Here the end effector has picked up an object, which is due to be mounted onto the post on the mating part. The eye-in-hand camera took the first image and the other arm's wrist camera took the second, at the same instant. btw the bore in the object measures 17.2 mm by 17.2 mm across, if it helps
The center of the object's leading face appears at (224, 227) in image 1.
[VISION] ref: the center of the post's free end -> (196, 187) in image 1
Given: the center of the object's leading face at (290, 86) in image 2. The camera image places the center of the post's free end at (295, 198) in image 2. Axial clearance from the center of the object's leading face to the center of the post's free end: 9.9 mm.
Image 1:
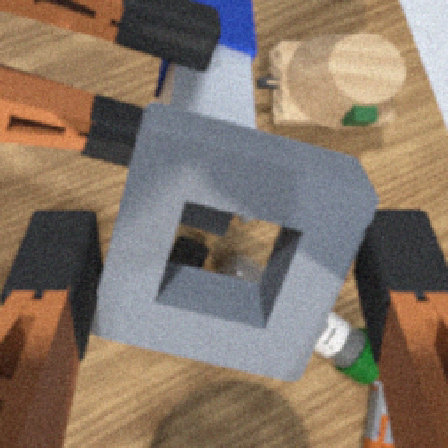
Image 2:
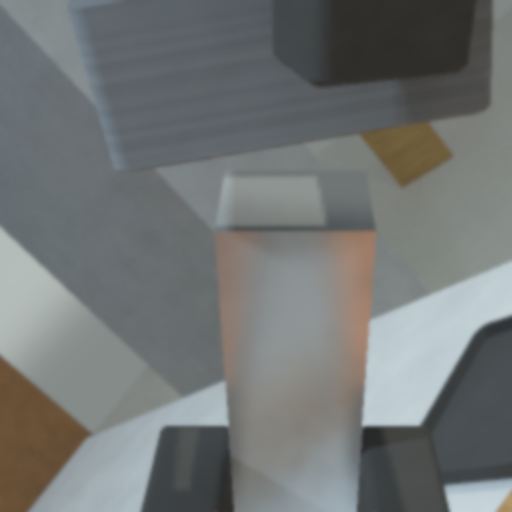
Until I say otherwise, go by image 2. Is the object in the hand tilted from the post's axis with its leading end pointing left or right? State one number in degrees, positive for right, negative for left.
8
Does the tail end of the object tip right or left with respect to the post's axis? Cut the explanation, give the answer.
Left
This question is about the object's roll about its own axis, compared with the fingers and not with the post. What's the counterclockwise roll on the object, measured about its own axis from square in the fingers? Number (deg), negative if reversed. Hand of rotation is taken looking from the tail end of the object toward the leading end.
-17
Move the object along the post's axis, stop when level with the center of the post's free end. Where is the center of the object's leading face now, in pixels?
(291, 180)
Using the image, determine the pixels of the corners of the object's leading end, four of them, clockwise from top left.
(144, 68), (424, 18), (495, 112), (112, 176)
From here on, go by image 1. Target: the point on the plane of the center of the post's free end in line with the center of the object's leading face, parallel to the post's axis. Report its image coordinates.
(224, 194)
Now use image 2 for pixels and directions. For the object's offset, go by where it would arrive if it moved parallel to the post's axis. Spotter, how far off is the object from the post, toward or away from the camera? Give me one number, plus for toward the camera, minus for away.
-5.0 mm
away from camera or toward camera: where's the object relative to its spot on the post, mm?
away from camera, 5.0 mm
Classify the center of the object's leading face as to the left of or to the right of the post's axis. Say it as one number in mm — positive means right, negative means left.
-0.5
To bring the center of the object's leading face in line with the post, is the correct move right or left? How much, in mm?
Right, 0.5 mm
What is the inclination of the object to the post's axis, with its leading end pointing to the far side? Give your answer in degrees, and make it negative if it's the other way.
1
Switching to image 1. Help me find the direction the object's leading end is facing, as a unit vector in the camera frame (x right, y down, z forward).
[0.00, -0.47, 0.88]
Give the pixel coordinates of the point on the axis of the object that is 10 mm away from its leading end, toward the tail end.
(226, 257)
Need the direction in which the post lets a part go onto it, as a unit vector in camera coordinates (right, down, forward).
[0.03, -0.59, 0.81]
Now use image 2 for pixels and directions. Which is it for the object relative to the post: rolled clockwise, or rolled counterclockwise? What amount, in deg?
Counterclockwise, 3°
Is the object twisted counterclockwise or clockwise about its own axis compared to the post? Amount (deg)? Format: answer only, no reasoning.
Counterclockwise, 3°
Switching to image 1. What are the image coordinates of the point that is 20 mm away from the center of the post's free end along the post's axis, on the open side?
(191, 258)
